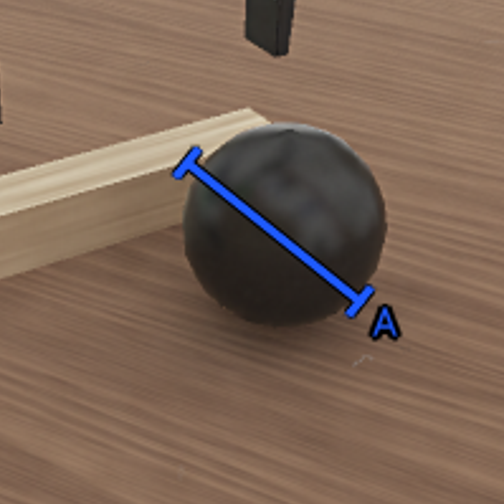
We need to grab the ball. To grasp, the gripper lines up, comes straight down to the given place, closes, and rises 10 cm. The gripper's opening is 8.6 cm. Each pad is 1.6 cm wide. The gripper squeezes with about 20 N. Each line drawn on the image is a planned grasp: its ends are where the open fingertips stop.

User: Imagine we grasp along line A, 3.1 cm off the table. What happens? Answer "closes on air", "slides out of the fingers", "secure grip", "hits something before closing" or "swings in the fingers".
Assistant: secure grip
